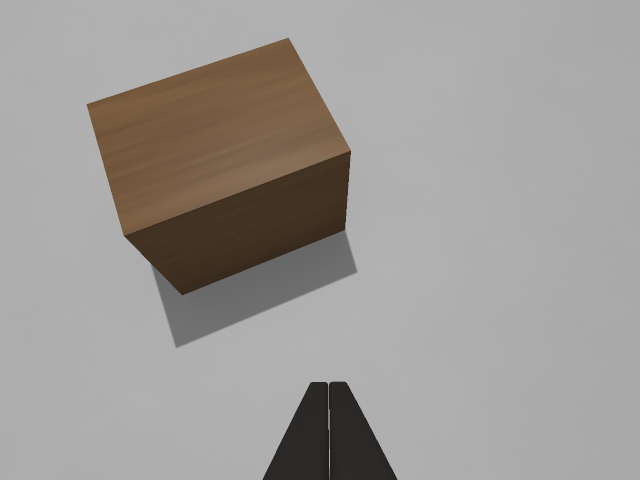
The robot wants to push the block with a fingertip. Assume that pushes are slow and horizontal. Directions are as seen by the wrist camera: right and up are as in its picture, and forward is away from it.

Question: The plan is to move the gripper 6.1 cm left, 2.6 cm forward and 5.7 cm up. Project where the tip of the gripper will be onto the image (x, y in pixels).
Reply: (145, 201)

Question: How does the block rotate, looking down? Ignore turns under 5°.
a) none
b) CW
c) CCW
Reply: b
